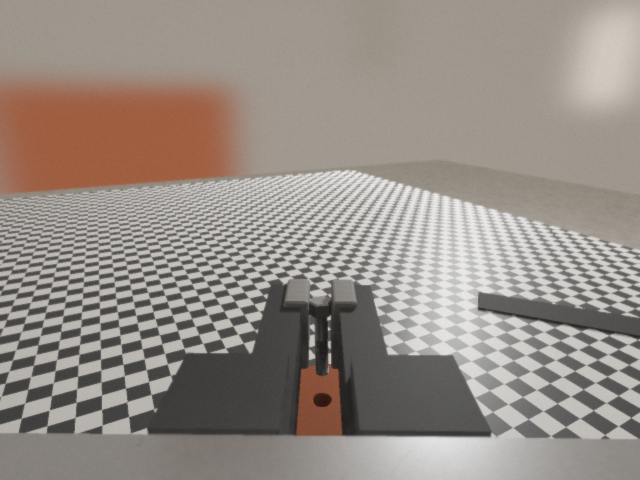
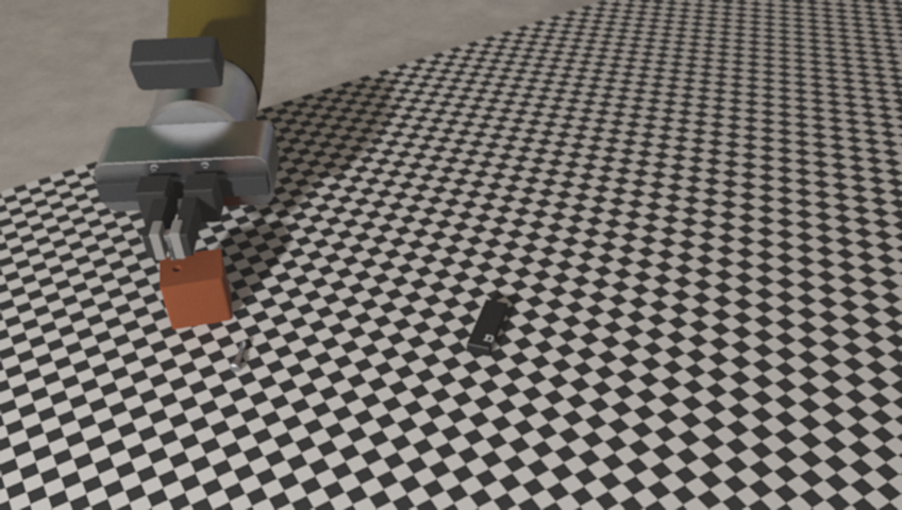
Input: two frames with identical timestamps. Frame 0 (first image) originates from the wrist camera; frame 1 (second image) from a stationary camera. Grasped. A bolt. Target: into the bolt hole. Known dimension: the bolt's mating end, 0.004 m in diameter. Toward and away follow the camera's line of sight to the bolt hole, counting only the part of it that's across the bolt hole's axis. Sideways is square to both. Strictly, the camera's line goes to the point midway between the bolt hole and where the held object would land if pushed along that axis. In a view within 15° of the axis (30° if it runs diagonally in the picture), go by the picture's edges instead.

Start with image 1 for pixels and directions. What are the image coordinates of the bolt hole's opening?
(321, 399)

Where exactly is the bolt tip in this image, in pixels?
(322, 372)

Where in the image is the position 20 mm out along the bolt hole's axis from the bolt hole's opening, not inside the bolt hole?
(322, 342)

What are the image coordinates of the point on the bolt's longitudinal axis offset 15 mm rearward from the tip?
(321, 326)

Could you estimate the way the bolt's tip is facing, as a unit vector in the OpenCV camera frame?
[0.02, 0.97, 0.26]

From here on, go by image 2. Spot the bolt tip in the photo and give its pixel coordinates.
(173, 258)

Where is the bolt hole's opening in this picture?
(176, 268)

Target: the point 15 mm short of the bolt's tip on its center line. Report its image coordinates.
(169, 241)

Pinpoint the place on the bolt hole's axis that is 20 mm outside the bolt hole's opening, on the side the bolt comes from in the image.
(170, 245)

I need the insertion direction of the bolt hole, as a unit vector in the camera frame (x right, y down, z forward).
[0.03, 0.76, 0.65]

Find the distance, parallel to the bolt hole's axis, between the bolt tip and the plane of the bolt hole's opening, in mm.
9 mm

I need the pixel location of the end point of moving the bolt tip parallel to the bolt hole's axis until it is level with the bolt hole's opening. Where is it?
(176, 269)

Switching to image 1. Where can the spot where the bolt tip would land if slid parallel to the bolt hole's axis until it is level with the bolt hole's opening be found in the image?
(322, 398)

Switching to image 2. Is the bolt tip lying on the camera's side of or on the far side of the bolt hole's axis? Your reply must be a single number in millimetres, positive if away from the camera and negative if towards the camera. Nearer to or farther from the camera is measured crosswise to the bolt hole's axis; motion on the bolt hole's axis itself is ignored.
-1

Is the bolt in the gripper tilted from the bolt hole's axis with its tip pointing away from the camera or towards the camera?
Away

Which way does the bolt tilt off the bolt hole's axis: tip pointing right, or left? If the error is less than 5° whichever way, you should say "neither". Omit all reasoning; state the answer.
neither

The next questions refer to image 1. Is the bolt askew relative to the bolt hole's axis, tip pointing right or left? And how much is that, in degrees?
2° right

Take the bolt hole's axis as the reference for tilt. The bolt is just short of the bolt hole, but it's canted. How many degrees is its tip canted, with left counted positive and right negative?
-2°

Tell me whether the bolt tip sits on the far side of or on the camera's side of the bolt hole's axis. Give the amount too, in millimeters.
1 mm to the far side
